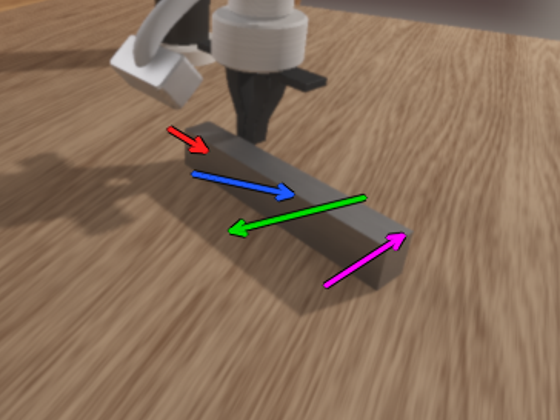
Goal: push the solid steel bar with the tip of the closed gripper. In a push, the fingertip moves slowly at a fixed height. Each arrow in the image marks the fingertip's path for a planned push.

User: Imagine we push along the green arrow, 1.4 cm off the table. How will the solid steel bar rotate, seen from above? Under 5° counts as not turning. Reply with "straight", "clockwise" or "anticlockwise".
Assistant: clockwise
